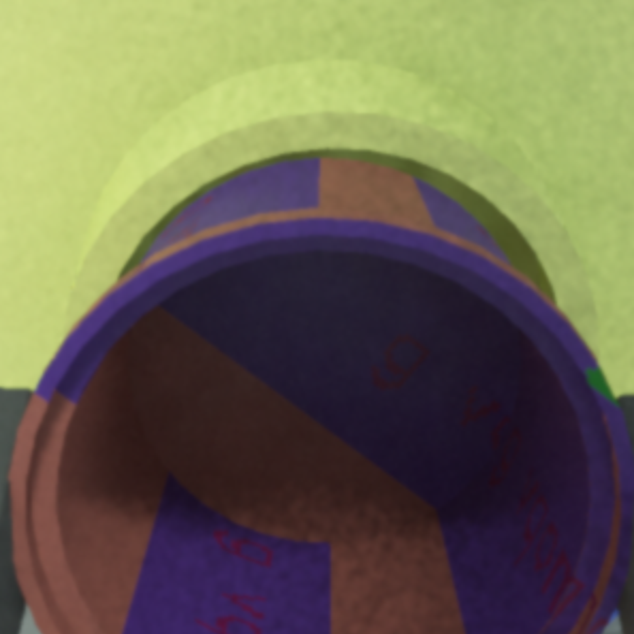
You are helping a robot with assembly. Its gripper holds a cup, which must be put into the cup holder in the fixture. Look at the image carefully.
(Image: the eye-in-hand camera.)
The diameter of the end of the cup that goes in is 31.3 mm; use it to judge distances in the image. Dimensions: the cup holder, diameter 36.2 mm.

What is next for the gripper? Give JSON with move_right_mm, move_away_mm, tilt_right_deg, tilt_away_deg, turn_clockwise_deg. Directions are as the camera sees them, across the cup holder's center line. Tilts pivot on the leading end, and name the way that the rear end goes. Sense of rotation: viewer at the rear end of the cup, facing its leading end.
{"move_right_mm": 0.5, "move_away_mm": 2.2, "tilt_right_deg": 2, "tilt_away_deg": 6, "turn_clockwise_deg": 0}

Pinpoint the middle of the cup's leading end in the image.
(325, 360)

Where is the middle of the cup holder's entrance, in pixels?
(333, 368)

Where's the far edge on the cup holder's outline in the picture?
(351, 563)

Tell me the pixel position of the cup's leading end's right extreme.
(532, 343)

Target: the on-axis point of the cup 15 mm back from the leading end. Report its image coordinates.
(325, 441)

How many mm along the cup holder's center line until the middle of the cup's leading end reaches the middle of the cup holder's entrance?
2.9 mm

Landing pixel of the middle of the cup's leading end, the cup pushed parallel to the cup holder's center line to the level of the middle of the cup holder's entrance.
(324, 343)

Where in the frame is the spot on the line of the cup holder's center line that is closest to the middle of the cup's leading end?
(335, 386)
